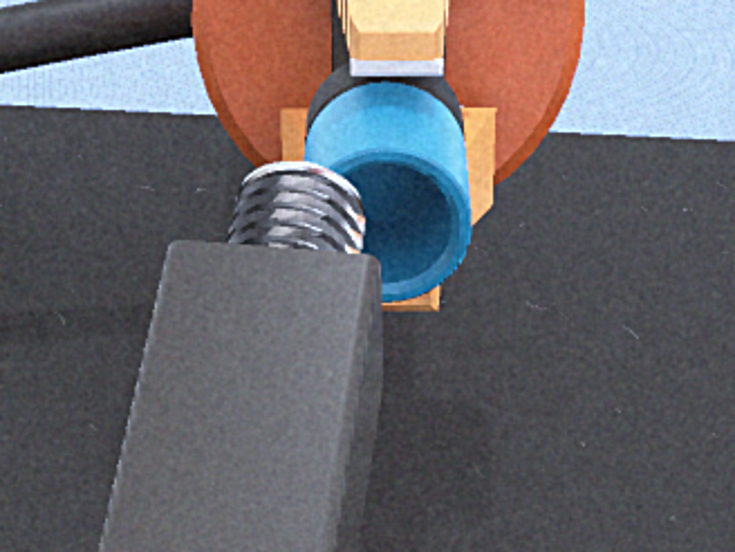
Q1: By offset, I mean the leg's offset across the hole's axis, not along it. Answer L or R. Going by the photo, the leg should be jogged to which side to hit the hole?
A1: R
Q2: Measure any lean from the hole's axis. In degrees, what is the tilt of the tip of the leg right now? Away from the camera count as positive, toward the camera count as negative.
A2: -18°
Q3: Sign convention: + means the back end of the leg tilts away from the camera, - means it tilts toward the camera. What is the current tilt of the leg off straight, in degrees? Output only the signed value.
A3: +18
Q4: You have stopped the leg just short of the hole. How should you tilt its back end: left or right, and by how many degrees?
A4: Right, 6°
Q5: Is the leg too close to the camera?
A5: Yes.
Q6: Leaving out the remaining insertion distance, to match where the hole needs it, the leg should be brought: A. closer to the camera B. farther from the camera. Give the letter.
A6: B
